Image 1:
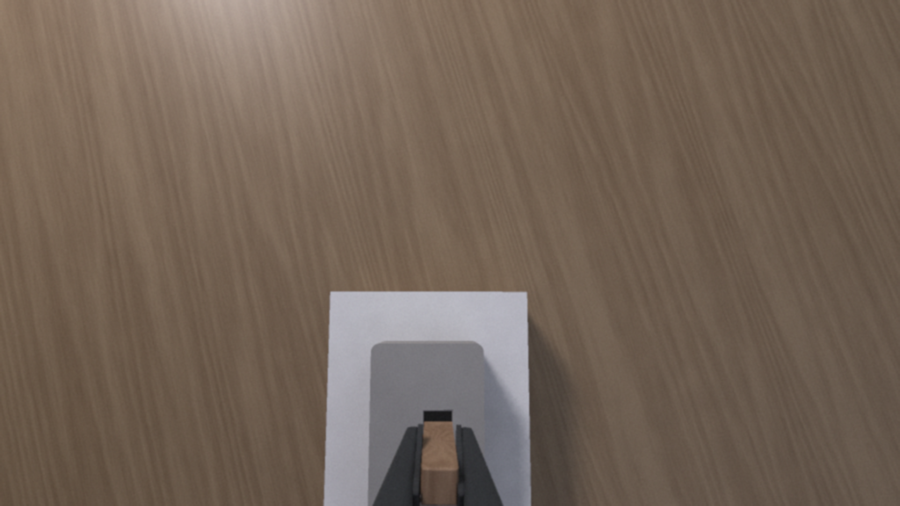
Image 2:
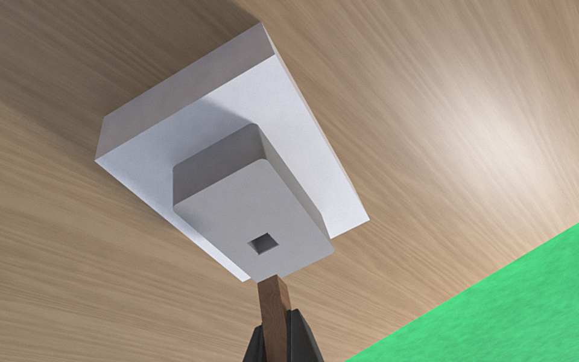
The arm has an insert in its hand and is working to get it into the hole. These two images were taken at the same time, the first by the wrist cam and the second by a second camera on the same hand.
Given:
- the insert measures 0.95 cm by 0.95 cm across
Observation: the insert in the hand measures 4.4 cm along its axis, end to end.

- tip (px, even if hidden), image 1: (438, 435)
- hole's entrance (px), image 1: (437, 425)
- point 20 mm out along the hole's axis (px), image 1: (437, 437)
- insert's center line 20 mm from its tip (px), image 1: (438, 455)
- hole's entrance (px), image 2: (262, 244)
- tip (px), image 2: (272, 283)
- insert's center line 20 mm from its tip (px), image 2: (278, 324)
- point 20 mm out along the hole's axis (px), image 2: (270, 280)
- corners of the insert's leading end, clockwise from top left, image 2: (258, 282), (276, 274), (285, 284), (268, 292)
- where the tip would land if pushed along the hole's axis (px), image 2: (263, 245)
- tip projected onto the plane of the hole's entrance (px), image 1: (438, 423)

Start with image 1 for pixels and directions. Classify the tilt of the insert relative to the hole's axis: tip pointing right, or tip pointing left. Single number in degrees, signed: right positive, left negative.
-1

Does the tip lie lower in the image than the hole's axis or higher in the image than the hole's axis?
higher

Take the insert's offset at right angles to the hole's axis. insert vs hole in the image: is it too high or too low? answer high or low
high

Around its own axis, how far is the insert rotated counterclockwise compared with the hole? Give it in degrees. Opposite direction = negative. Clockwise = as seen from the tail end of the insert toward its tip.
-1

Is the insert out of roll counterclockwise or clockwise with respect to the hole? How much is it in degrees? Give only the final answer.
1° clockwise

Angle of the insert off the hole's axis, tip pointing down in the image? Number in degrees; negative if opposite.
-5

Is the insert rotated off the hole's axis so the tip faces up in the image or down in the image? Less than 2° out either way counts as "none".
up

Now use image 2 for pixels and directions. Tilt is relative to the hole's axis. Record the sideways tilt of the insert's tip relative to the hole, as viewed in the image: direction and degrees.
Right, 2°
